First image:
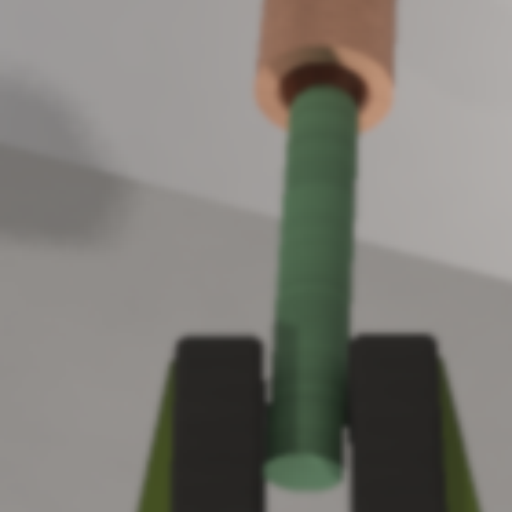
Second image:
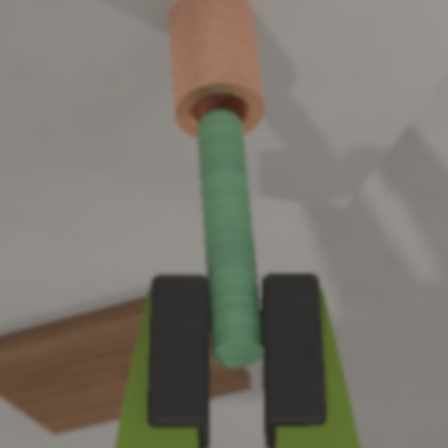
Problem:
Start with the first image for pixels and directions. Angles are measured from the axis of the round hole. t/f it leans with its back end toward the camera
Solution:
false

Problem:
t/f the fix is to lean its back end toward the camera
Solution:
true
